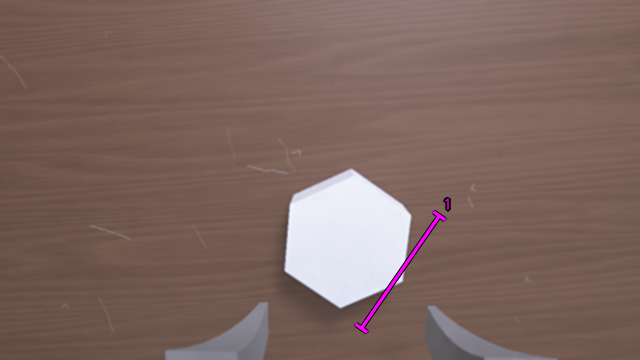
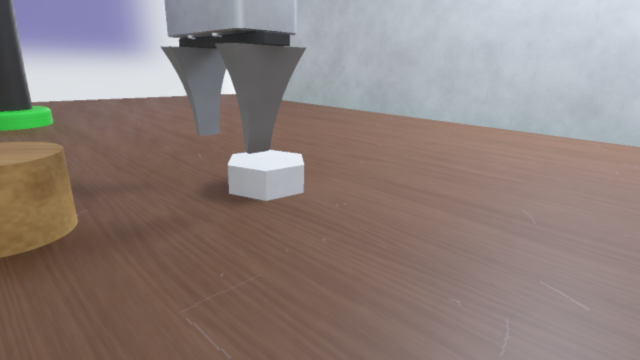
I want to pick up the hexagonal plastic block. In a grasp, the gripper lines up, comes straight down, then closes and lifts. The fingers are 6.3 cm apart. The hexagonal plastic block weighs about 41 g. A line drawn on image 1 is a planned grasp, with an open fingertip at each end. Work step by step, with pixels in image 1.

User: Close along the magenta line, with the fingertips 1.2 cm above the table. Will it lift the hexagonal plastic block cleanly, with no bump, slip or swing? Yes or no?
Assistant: Open fingertips: (361, 328) and (439, 215)
Way in: clear.
The fingers overlap it by 0.8 cm from their tips.
They only catch its edge, so the first finger pushes it aside.
Answer: No
